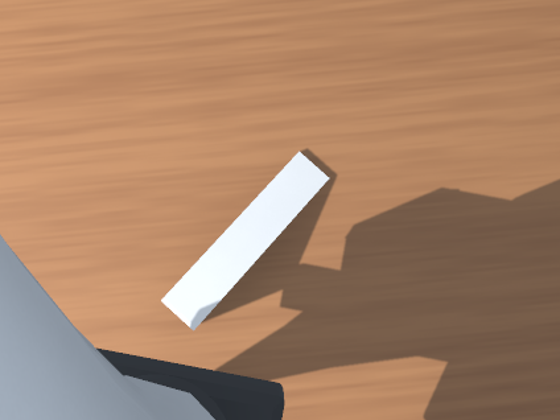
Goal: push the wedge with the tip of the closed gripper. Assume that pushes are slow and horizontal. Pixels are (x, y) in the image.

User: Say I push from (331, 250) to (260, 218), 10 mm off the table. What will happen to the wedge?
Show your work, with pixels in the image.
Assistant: In the image, it goes mostly left.
The center of mass is at (231, 257).
The push's line passes above the center of mass.
Pushing left, above the center of mass, turns it counterclockwise.
Answer: It slides, and turns counterclockwise by about 20° (seen from above).
